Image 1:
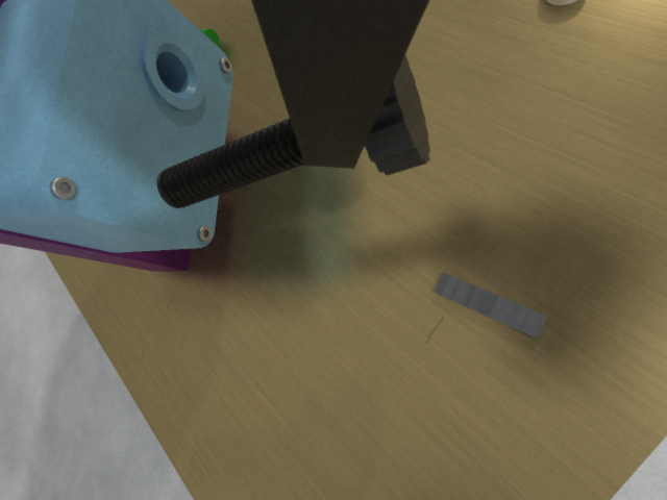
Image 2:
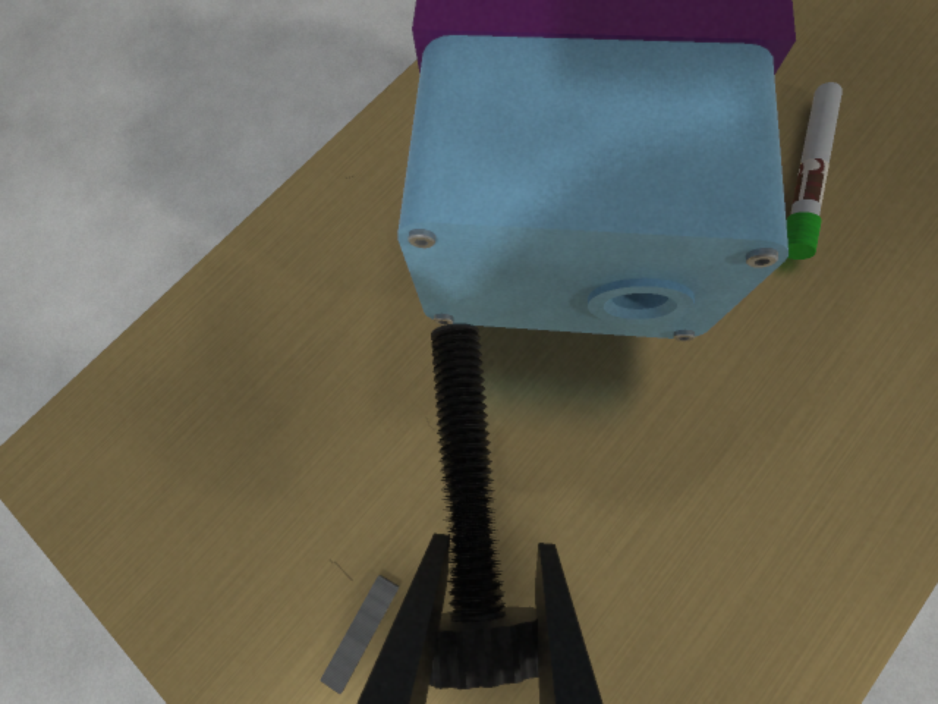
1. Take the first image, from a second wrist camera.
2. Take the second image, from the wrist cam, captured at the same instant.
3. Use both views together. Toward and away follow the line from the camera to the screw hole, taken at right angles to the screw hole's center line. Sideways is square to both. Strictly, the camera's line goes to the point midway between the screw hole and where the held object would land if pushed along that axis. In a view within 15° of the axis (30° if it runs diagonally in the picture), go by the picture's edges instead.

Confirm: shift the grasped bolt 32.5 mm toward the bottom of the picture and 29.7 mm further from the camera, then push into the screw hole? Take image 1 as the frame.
No. That move goes the wrong way. Tilt the grasped bolt's tail end 8° toward the bottom of the picture and 6° nearer to the camera, pivoting on its leading end. Move the grasped bolt 32.5 mm toward the top of the picture and 29.7 mm further from the camera. Then slide it straight in.
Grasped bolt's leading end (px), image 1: x=172, y=189
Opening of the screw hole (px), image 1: x=177, y=71
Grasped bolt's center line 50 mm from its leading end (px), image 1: x=323, y=131
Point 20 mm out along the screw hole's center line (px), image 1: x=223, y=55
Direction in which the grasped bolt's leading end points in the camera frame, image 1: [-0.88, 0.21, 0.42]
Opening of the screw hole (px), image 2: x=639, y=306
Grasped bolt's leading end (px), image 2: x=455, y=331
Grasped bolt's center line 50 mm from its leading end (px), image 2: x=473, y=554
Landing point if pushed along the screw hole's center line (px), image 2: x=459, y=289
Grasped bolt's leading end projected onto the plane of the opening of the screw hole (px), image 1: x=147, y=193
